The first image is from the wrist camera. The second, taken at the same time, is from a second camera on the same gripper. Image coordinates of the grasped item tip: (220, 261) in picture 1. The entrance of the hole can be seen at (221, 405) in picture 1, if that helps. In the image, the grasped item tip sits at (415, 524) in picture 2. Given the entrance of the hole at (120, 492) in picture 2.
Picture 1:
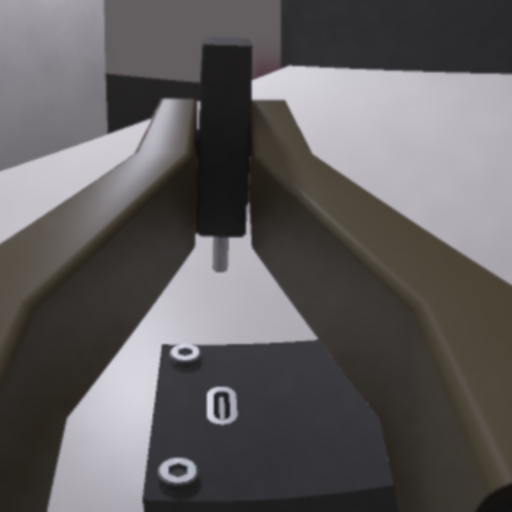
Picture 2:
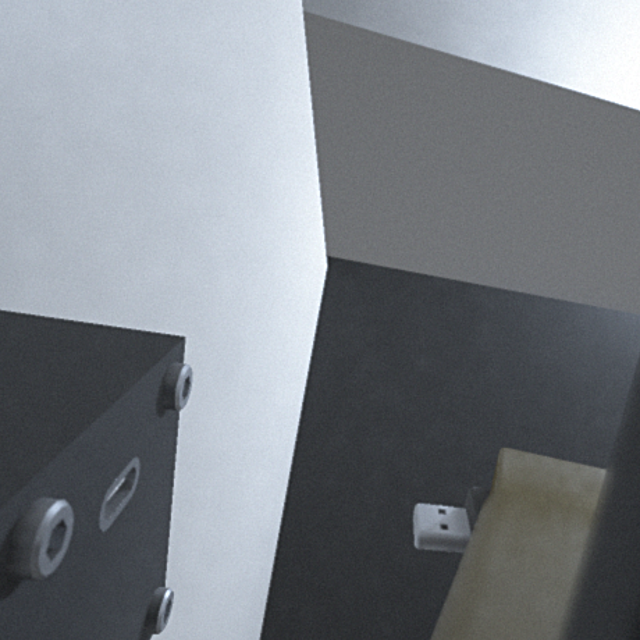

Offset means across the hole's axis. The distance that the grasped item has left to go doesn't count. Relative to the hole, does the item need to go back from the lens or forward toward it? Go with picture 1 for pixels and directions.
Back from the lens, 2.3 mm.
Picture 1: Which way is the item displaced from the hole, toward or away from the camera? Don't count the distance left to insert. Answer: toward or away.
toward
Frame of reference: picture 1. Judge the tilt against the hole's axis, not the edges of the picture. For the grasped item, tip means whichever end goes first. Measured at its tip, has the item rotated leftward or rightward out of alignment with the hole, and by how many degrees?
Leftward, 2°
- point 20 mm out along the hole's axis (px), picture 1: (221, 324)
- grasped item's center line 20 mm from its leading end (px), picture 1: (223, 146)
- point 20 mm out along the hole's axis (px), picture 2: (300, 506)
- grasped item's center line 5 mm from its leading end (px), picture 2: (453, 528)
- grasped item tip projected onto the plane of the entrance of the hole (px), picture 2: (112, 502)
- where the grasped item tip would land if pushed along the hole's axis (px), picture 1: (221, 412)
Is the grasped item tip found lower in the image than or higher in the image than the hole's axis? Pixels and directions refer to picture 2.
lower
